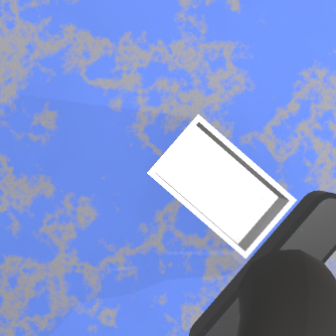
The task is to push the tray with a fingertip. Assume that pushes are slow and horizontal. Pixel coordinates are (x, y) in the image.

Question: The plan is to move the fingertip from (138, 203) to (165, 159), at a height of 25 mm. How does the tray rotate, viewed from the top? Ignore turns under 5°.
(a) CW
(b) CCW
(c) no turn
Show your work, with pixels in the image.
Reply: In the image, it goes mostly up.
The center of mass is at (218, 185).
The push's line passes left of the center of mass.
Pushing up, left of the center of mass, turns it clockwise.
Answer: a
